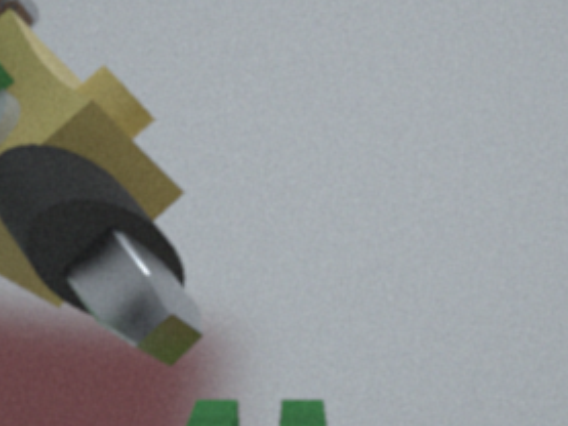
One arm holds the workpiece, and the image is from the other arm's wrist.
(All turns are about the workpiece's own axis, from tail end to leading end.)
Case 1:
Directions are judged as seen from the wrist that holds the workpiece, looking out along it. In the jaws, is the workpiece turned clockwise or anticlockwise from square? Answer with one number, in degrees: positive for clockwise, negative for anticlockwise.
5.5

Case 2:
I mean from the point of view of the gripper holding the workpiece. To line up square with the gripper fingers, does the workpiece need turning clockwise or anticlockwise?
anticlockwise
